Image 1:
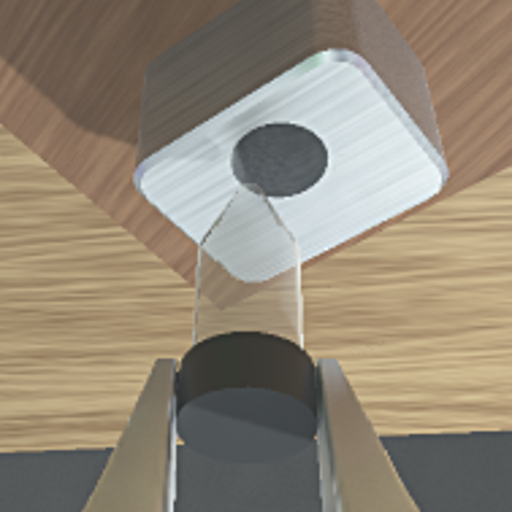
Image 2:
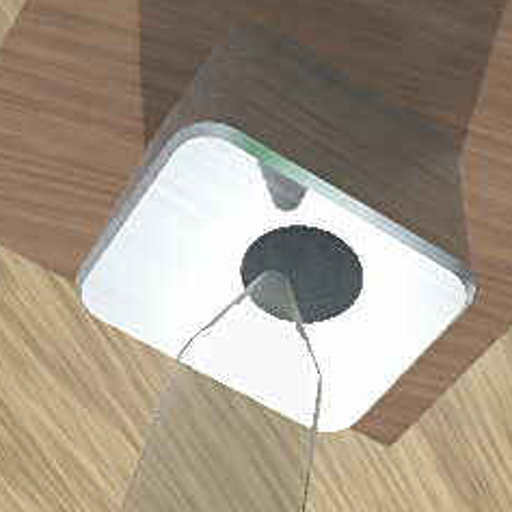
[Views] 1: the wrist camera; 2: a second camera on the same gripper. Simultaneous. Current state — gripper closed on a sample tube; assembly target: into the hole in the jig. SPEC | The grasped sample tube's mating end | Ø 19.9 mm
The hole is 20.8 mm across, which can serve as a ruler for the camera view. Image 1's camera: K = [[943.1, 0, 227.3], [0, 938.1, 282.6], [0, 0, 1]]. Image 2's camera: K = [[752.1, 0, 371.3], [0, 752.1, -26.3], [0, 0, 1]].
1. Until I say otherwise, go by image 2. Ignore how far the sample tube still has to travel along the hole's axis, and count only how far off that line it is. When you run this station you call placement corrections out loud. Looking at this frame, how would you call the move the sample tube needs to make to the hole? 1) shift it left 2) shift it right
2

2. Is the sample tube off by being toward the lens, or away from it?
Toward the lens, 5.0 mm.

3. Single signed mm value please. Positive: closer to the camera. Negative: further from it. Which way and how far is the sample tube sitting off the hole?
5.0

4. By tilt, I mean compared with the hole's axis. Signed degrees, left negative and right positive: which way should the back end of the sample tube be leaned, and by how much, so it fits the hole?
+1.9°

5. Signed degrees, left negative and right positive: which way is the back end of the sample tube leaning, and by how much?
-1.9°
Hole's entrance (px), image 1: [279, 161]
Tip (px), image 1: [249, 191]
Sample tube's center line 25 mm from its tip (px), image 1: [248, 281]
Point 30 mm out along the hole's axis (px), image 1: [285, 263]
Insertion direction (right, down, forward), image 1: [0.00, -0.74, 0.68]
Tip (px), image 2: [273, 283]
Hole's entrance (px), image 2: [301, 275]
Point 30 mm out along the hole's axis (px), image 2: [274, 444]
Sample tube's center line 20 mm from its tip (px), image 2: [244, 395]
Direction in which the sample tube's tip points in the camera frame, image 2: [0.06, -0.34, 0.94]
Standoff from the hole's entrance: 8.0 mm
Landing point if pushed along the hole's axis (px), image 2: [280, 247]
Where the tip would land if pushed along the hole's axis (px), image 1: [249, 166]

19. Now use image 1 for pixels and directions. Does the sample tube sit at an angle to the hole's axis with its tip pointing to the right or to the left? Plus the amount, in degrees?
Right, 1.5°

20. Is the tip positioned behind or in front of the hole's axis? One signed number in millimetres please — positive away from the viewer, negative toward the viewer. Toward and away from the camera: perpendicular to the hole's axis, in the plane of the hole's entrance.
1.0

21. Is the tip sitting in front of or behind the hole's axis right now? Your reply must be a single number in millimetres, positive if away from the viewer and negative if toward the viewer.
1.0
